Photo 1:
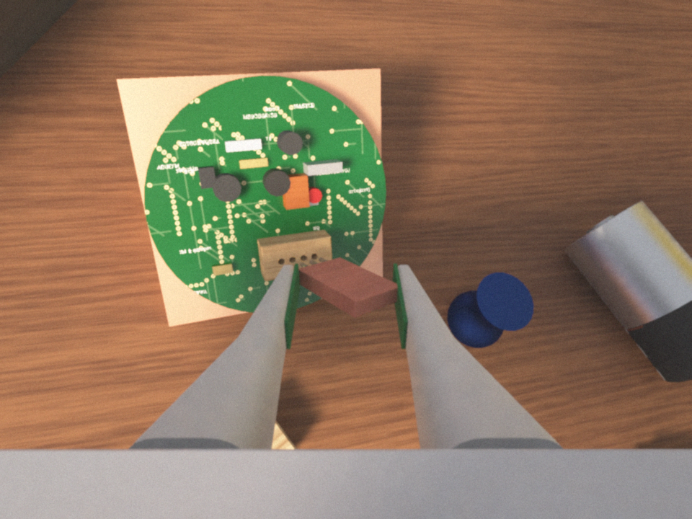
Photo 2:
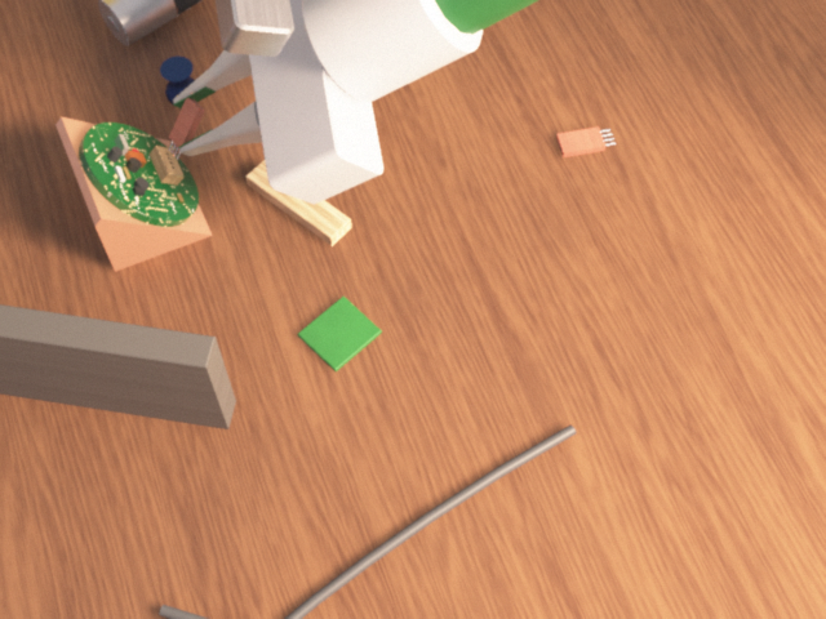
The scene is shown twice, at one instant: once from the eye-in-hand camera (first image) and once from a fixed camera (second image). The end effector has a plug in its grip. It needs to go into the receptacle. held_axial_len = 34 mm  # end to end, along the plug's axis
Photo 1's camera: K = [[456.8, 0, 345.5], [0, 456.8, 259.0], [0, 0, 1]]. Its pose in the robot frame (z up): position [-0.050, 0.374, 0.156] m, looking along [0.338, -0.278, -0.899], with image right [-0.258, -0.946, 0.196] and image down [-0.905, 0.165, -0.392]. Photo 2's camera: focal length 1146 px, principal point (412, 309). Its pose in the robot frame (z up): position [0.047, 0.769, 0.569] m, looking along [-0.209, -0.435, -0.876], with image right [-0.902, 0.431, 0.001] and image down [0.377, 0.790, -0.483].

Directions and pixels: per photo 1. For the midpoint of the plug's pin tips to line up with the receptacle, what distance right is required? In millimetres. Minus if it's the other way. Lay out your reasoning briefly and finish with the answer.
Tip at (306, 263), receptacle at (298, 259)
Gap along the axis ≈ 3.5 mm
Pushed straight in, it lands at (303, 259)
Its miss has a component of 5.3 px right
Scale that way ≈ 3.16 px/mm
Offset = 5.3 / 3.16 = 1.7 mm
Final answer: -1.7

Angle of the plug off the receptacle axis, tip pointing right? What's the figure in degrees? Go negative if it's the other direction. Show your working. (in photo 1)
Tip at (306, 263)
30 mm back along its center line: (369, 296)
If it were straight, that would be at (334, 305)
The difference has a component of 37.3 px right
At about 3.8 px/mm, that's 37.3 / 3.8 = 9.8 mm
Its back end leans asin(9.8 / 30) = 19° that way, so its tip points left
Final answer: -19
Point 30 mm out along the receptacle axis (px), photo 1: (324, 300)
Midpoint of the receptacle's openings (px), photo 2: (170, 160)
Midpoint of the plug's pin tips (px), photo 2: (173, 154)
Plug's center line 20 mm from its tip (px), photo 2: (186, 124)
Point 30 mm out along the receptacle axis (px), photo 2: (198, 125)
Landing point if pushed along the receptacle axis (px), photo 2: (169, 158)
